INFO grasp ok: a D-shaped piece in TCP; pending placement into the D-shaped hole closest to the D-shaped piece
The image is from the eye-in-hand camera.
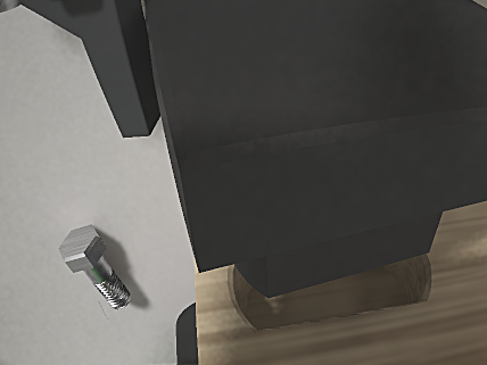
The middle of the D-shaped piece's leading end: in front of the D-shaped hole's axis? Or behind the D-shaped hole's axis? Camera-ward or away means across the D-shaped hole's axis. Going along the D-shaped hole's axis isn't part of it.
behind

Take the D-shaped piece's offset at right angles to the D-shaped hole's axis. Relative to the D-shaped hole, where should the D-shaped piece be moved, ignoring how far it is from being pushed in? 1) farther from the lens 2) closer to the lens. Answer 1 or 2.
2

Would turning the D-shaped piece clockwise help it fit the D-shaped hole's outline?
Yes.

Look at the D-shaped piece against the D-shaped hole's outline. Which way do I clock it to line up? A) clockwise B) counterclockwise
A

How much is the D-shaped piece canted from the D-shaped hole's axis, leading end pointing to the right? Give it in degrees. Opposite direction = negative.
-4

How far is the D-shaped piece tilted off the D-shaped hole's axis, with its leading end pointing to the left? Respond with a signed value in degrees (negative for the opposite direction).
4
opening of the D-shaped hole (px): [329, 266]
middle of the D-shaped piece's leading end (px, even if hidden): [329, 236]
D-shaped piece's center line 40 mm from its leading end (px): [351, 51]
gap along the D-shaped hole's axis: 7.1 mm
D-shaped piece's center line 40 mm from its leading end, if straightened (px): [331, 52]
